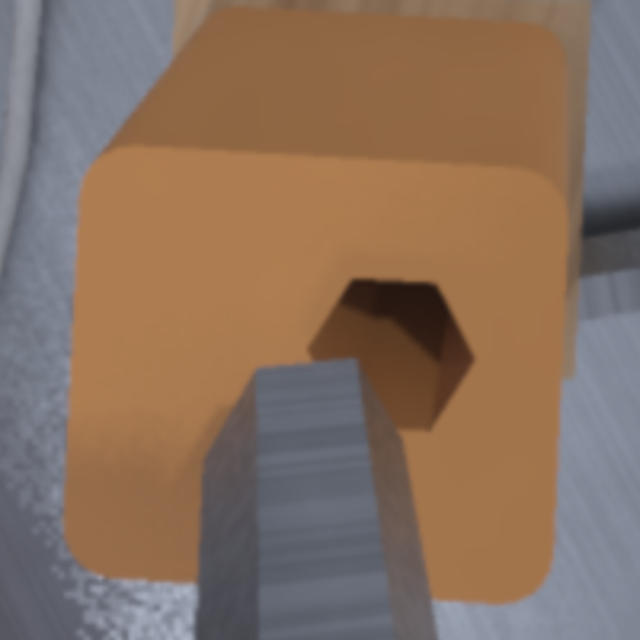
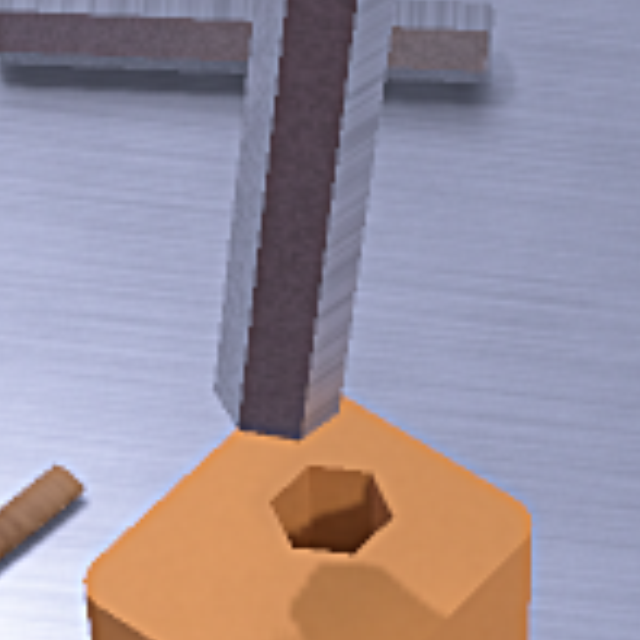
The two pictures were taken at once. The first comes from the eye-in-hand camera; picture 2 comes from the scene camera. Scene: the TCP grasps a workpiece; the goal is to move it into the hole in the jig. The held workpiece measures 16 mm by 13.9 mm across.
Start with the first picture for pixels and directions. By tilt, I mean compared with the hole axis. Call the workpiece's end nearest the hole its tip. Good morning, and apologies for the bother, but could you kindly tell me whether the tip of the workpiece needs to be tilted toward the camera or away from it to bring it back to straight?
Toward
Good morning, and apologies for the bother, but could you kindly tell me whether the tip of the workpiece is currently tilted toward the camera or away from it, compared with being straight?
Away
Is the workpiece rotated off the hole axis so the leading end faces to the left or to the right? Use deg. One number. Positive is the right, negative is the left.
-13
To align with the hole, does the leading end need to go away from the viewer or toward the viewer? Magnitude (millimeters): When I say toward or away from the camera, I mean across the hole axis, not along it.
3 mm away
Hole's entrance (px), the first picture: [391, 354]
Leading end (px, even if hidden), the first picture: [303, 441]
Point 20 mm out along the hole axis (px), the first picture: [361, 493]
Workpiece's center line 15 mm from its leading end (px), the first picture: [312, 571]
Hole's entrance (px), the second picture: [331, 509]
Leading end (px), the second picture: [275, 408]
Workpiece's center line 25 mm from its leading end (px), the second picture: [295, 247]
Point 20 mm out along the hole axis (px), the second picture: [327, 407]
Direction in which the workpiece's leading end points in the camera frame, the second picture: [-0.18, 0.69, 0.70]
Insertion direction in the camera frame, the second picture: [-0.07, 0.55, 0.83]
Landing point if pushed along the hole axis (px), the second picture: [281, 514]
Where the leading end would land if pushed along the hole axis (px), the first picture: [344, 304]
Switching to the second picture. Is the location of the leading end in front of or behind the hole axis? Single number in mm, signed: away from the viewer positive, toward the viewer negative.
-1
